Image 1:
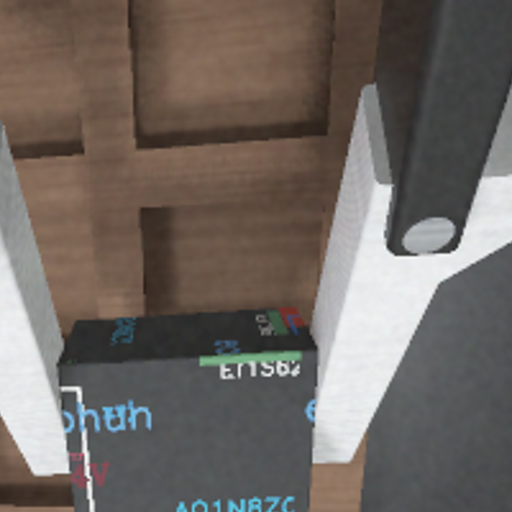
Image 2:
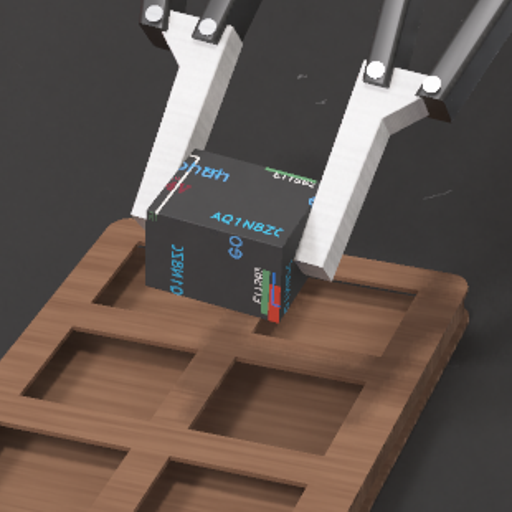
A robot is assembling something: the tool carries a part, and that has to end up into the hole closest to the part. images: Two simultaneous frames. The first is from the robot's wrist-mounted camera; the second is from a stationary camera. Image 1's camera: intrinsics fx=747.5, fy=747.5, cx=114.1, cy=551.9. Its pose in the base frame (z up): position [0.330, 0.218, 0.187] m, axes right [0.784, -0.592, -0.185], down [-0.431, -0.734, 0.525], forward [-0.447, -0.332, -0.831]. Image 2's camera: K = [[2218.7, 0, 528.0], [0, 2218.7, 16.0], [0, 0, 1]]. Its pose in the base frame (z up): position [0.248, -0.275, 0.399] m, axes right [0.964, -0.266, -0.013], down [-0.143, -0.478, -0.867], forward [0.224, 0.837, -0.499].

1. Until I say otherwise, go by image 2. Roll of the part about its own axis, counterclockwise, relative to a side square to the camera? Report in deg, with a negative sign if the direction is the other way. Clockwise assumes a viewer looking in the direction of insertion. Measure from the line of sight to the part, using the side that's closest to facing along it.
-22.2

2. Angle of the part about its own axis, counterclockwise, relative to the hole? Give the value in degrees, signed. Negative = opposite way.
0.0

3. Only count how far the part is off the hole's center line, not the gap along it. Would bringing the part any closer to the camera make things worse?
Yes

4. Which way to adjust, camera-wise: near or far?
Far.

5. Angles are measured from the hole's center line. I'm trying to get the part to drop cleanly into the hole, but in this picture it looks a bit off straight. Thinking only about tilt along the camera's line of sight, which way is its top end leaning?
Toward the camera

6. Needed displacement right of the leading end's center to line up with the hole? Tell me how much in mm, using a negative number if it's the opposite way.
8.1

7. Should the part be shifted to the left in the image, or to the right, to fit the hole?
It should be shifted to the right.

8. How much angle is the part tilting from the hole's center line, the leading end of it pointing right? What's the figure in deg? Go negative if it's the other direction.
-5.9
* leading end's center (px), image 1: x=186, y=397
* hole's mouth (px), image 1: x=229, y=279
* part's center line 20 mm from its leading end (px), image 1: x=188, y=442
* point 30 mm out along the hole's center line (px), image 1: x=220, y=315
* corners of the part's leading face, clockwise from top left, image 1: x=75, y=320, x=295, y=306, x=288, y=467, x=92, y=475
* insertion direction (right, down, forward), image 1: [0.18, -0.53, 0.83]
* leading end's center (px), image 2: x=234, y=271
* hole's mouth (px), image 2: x=278, y=405
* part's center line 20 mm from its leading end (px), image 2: x=237, y=208
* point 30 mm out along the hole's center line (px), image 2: x=270, y=315
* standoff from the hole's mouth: 49.6 mm
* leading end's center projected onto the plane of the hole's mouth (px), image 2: x=249, y=422
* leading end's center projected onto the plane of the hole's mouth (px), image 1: x=209, y=321
